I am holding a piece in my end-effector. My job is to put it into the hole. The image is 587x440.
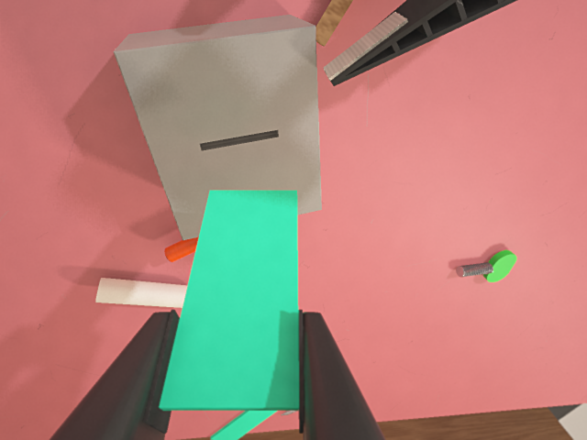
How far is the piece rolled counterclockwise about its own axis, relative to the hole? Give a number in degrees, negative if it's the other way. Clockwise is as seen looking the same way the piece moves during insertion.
-3
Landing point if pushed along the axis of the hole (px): (244, 161)
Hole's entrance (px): (240, 140)
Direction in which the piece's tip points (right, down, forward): [0.00, -0.75, 0.66]
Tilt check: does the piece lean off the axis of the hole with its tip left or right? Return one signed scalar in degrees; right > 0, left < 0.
16
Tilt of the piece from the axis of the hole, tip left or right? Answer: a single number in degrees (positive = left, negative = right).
-16
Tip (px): (253, 192)
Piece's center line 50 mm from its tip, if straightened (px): (285, 297)
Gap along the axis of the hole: 25.3 mm
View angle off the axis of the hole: 24°
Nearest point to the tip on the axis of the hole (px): (249, 169)
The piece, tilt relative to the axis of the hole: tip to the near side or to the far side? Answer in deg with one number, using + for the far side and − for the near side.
-11
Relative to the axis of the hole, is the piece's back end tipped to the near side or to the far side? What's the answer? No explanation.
Far side
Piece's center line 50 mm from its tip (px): (239, 326)
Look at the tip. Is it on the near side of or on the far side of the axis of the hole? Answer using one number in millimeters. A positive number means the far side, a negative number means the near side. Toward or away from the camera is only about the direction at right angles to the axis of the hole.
9.7
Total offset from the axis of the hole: 9.7 mm
